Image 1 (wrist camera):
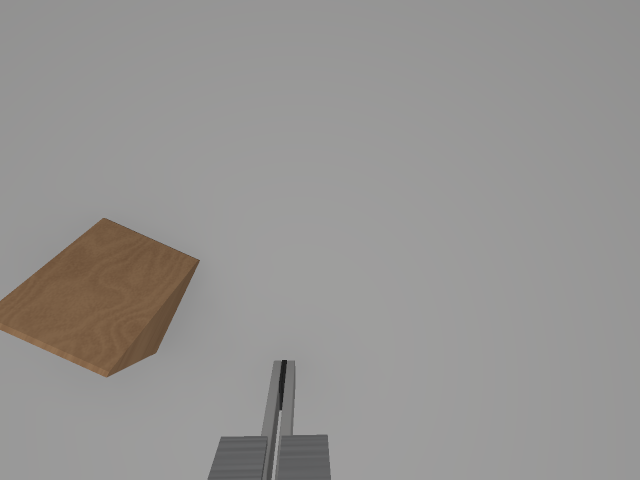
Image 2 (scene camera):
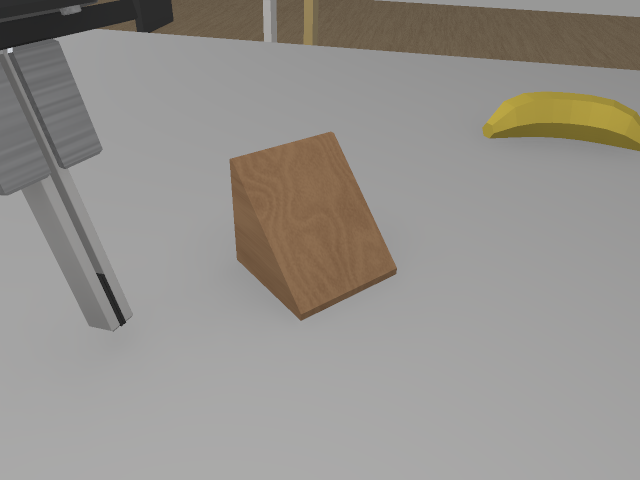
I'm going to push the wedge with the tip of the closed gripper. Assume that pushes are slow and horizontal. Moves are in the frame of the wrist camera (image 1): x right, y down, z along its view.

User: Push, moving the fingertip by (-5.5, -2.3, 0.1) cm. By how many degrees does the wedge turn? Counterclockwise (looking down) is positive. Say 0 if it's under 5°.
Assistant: 0
